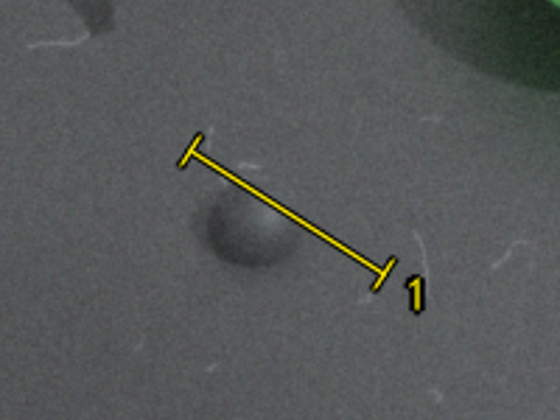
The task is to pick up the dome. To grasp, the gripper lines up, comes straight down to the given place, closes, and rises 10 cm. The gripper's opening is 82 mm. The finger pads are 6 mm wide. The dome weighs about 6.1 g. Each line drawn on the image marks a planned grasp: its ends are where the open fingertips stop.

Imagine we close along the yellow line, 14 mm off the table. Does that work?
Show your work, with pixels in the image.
Open fingertips: (190, 150) and (384, 274)
Way in: clear.
The fingers overlap it by 3 mm from their tips.
They meet a corner or a slope.
That's too steep for friction to hold.
Answer: No.
